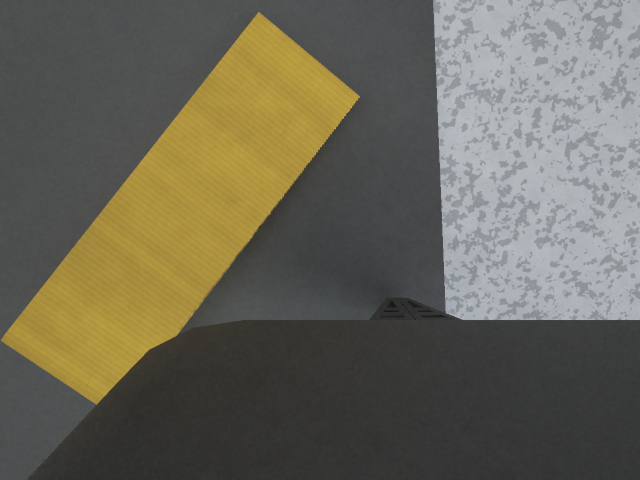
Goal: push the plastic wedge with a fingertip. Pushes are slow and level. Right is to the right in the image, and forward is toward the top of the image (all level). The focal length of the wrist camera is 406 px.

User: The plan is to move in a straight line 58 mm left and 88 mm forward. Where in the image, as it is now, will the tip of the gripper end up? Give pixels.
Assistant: [200, 14]

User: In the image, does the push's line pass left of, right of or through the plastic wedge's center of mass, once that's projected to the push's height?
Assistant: Right of it

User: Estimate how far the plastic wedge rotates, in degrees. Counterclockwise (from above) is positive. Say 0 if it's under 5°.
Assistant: 35
